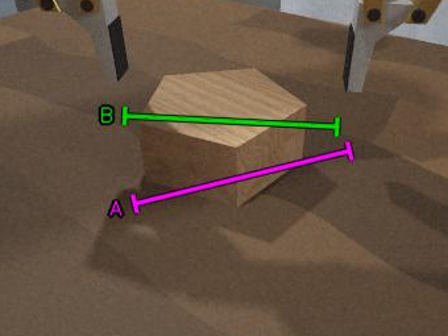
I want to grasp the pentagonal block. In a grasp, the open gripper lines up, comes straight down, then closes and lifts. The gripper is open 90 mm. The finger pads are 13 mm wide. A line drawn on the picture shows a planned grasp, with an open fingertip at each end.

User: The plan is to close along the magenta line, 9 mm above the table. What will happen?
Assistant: It slips out as the fingers close.
